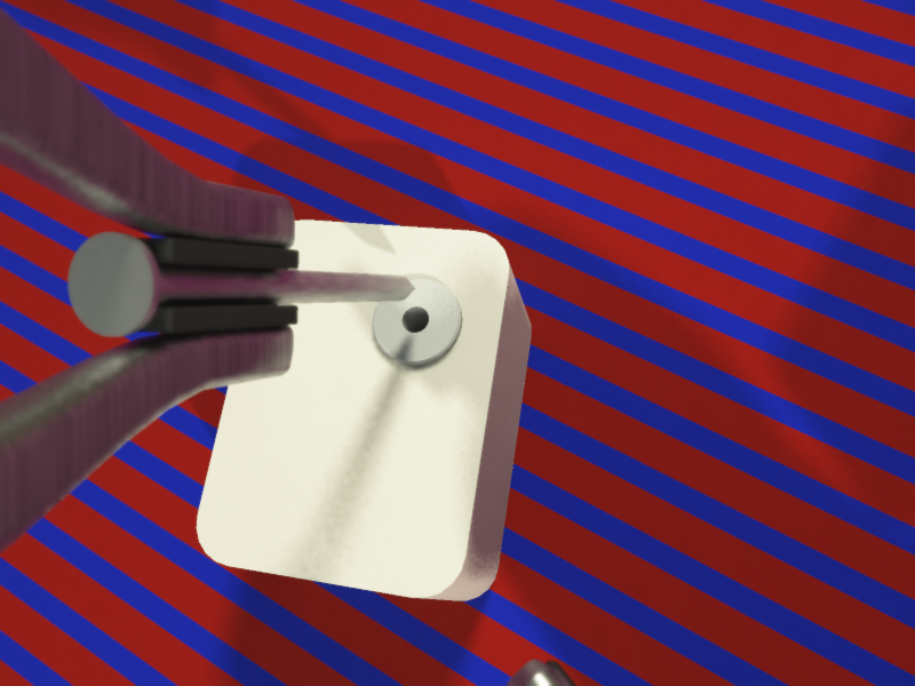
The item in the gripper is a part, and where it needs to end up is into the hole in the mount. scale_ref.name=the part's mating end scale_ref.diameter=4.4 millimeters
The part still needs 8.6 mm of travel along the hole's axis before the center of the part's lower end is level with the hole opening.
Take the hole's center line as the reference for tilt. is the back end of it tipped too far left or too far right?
left

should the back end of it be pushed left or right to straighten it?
right

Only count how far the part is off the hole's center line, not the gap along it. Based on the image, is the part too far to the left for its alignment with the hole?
No

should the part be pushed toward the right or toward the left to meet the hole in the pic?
toward the left

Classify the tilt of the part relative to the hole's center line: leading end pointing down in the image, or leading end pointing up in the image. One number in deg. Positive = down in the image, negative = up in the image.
-20.0

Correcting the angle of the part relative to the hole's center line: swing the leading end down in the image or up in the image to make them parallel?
Down

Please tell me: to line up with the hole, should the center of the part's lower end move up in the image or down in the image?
Down
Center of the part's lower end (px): x=413, y=288
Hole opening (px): x=415, y=319
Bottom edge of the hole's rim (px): x=415, y=332
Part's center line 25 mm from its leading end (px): x=351, y=287
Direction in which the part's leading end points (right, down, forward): [0.32, -0.06, 0.95]
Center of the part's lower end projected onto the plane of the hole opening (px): x=424, y=304
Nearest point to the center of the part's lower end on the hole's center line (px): x=403, y=303
